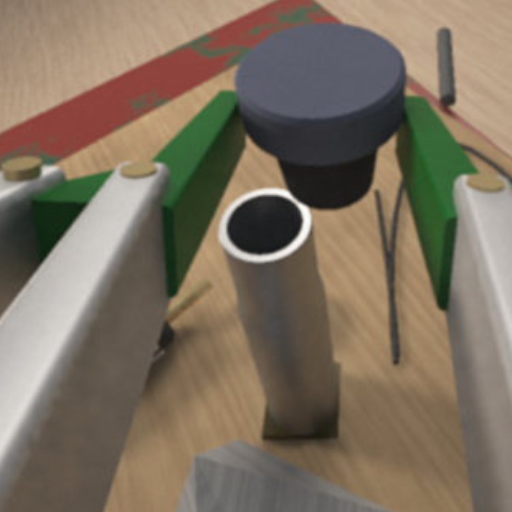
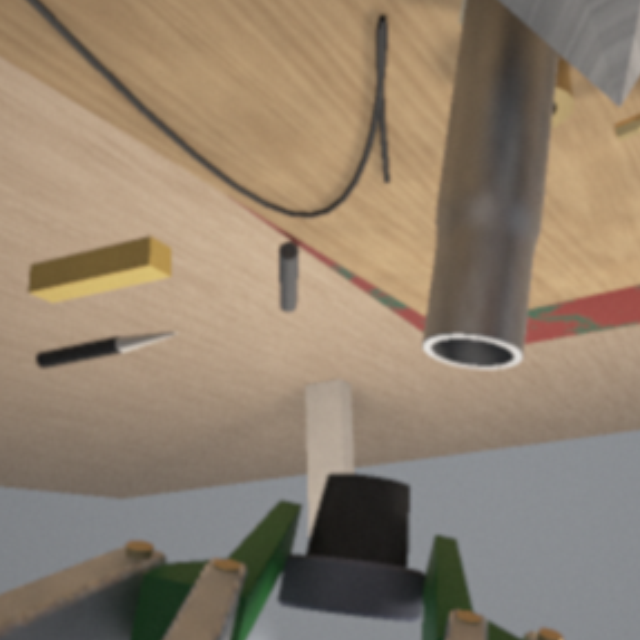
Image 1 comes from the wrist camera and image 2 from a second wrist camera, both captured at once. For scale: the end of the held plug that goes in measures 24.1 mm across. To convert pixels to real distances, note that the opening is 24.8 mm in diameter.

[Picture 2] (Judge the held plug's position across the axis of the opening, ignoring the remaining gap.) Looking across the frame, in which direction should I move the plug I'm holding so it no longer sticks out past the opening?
To the right.

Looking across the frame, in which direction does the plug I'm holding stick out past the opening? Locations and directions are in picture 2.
To the left.

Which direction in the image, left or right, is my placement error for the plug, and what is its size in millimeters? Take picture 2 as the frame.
Left, 22.8 mm

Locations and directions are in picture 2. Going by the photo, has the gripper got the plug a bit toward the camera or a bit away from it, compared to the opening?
A bit toward the camera, 23.9 mm.

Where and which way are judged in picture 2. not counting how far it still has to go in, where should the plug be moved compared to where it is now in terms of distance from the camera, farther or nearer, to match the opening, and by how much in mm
farther, 23.9 mm
